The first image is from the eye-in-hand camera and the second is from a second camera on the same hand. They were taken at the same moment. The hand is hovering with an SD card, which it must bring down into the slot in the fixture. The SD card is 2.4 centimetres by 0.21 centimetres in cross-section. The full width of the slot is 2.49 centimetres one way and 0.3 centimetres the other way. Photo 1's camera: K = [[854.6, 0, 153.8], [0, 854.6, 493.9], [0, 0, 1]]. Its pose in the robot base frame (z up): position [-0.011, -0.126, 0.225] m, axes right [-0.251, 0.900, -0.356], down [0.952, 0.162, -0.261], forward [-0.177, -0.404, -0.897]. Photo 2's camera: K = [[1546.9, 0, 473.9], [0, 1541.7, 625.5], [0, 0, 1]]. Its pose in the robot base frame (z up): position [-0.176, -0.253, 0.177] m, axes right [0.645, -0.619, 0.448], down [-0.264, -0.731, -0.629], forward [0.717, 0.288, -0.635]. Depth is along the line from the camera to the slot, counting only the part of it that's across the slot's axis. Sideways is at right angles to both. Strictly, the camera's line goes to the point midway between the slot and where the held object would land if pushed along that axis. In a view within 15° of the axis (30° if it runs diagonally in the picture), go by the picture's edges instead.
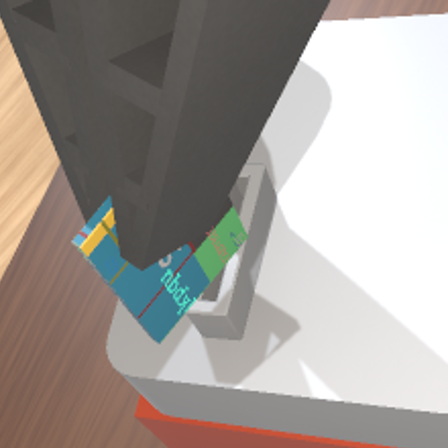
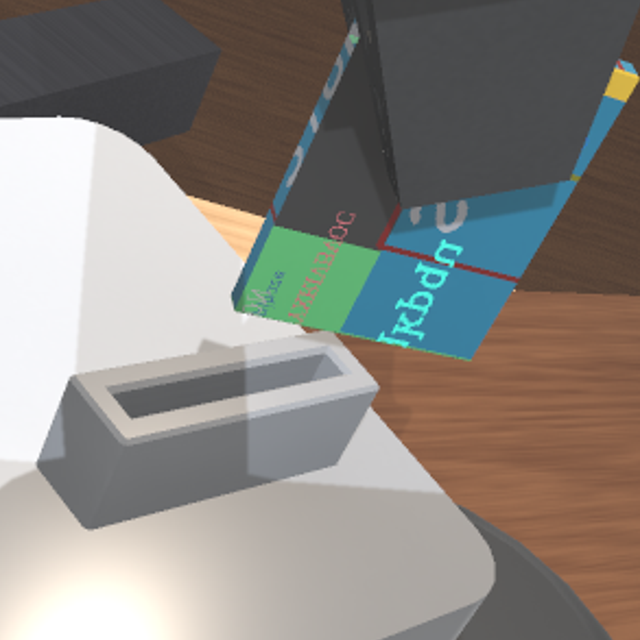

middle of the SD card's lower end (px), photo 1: [199, 288]
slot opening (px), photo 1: [224, 236]
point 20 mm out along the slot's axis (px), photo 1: [188, 170]
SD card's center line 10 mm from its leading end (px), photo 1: [181, 258]
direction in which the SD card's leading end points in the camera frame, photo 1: [0.36, 0.27, 0.90]
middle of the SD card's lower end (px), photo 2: [354, 331]
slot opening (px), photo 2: [236, 379]
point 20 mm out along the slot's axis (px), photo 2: [324, 197]
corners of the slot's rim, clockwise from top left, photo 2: [112, 389], [327, 349], [346, 370], [132, 414]
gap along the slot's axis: 3.9 mm
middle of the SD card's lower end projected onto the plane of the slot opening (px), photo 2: [337, 361]
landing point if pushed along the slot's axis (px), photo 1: [206, 298]
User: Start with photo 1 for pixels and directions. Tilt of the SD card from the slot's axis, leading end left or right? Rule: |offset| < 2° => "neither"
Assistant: neither
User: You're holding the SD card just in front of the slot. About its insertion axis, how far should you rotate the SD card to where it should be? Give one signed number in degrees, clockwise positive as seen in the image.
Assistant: -27°
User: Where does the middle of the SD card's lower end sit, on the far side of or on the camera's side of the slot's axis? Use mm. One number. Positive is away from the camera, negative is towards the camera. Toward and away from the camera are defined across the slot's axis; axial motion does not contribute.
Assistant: -9.2
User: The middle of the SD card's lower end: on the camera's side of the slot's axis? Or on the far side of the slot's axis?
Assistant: camera's side
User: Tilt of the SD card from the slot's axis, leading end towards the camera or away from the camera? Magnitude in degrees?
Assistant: 0°
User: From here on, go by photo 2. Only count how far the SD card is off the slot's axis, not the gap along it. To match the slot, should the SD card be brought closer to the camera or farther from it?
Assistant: Closer
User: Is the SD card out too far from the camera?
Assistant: Yes
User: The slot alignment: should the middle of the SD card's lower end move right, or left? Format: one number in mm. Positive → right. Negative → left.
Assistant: -7.3
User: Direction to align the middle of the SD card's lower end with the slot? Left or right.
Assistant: left
